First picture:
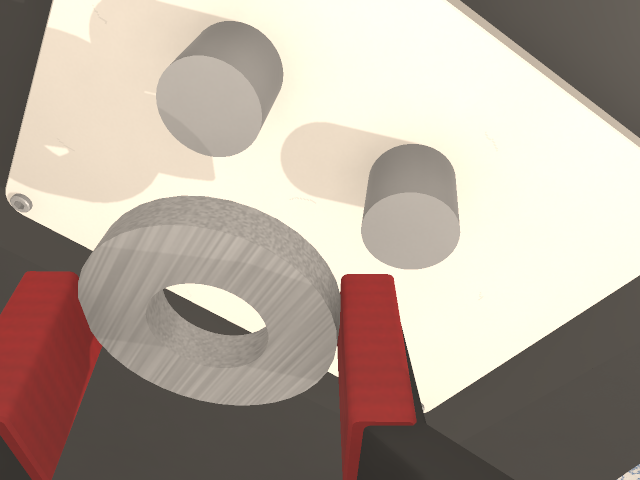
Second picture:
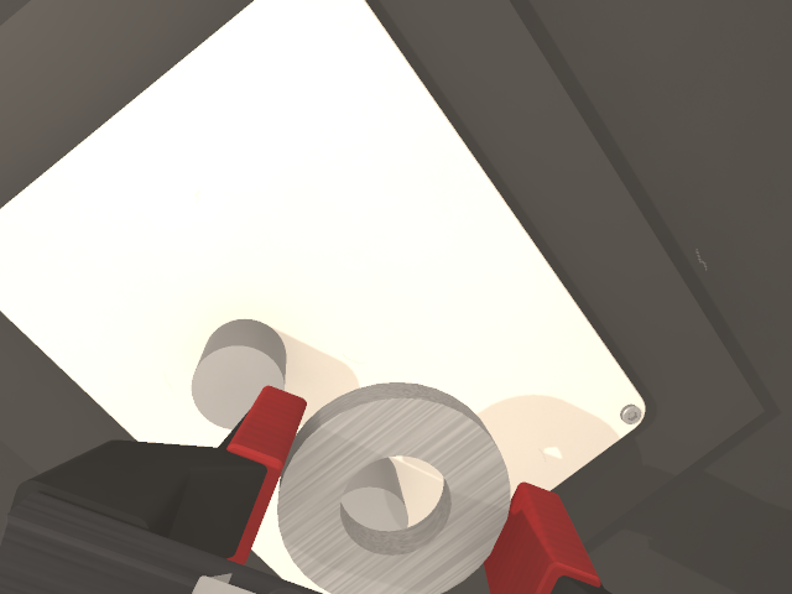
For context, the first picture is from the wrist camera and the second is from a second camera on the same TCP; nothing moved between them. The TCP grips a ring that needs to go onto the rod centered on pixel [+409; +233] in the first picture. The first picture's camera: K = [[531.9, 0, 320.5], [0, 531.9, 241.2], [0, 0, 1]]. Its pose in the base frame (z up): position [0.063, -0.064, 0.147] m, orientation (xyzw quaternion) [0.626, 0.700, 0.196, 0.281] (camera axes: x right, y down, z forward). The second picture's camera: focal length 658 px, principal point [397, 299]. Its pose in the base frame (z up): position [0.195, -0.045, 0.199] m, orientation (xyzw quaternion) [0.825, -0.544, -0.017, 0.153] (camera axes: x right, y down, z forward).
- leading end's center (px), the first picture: [219, 296]
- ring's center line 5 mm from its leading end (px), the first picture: [211, 316]
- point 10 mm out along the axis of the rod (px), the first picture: [408, 264]
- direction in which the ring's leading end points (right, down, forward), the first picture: [0.13, -0.63, 0.77]
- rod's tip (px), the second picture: [238, 388]
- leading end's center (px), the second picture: [391, 484]
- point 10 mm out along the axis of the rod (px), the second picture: [234, 407]
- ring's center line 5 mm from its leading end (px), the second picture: [394, 498]
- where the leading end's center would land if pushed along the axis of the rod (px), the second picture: [378, 429]
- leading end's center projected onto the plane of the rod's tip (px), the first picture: [252, 217]
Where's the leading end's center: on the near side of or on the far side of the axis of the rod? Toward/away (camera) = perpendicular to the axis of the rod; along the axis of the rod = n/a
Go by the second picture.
far side
